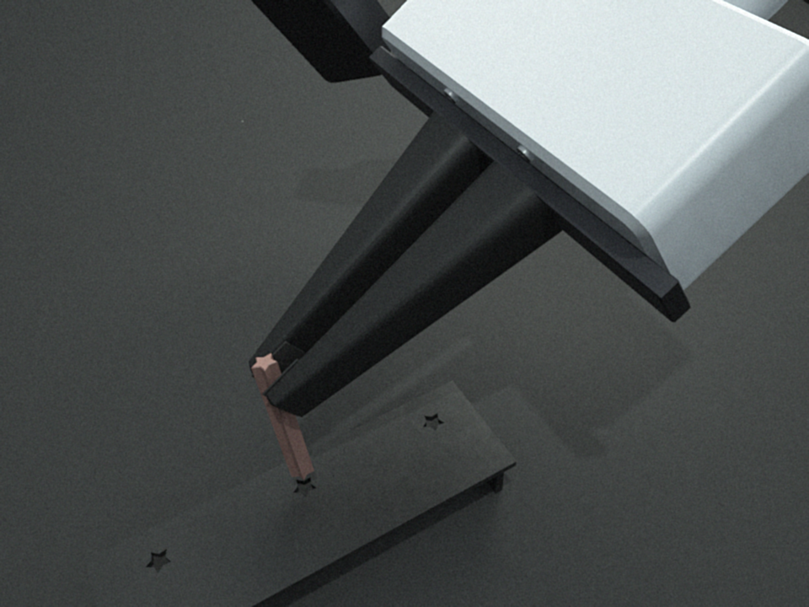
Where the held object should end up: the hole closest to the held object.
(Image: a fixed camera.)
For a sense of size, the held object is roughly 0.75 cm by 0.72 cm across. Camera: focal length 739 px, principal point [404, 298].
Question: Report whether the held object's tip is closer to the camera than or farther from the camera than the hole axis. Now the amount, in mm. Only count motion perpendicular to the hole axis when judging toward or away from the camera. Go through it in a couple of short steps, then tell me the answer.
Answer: Lower end at [302, 471], hole at [304, 486]
Gap along the axis ≈ 8.0 mm
Pushed straight in, it lands at [306, 484]
Its miss has a component of 1.7 px farther from the camera
Scale that way ≈ 2.61 px/mm
Offset = 1.7 / 2.61 = 0.7 mm
So: 0.7 mm farther
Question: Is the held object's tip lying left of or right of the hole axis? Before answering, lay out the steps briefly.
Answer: Lower end at [302, 471], hole at [304, 486]
Gap along the axis ≈ 8.0 mm
Pushed straight in, it lands at [306, 484]
Its miss has a component of 2.4 px right
Scale that way ≈ 3.06 px/mm
Offset = 2.4 / 3.06 = 0.8 mm
So: Right
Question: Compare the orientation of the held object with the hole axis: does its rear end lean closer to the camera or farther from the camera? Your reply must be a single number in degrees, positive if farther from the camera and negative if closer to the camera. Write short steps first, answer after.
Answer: If it were straight, the held object would be seen about 33° from end-on
It's seen about 43° from end-on
Its rear end leans 43 - 33 = 10° farther from the camera, so its lower end points closer to the camera
So: 10
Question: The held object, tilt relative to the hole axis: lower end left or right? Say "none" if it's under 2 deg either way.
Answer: Right
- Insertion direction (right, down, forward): [0.05, 0.70, 0.71]
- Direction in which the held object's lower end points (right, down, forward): [0.15, 0.79, 0.59]
